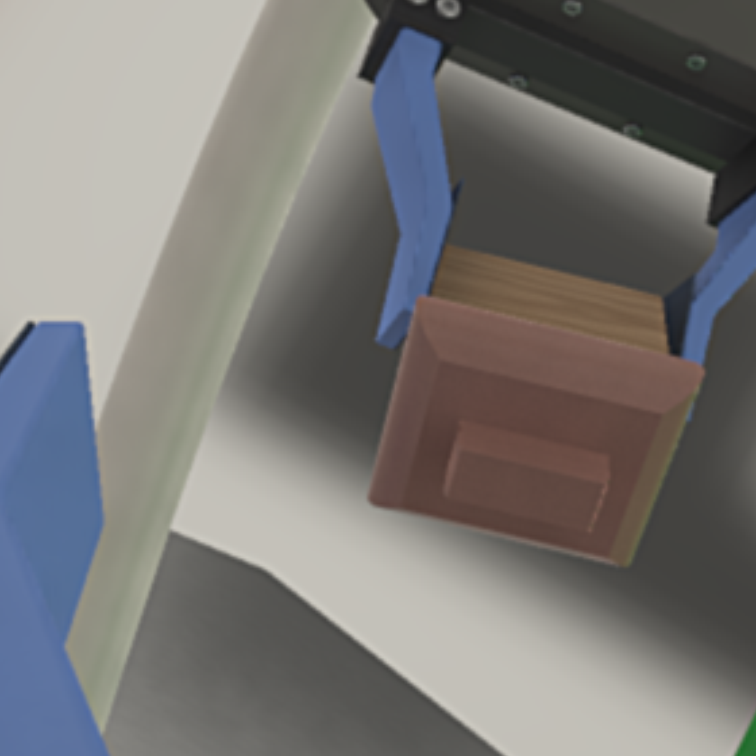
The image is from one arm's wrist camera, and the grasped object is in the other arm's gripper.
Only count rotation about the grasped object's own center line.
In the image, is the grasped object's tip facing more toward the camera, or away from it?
toward
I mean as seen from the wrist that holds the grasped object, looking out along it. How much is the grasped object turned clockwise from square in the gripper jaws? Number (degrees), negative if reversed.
11
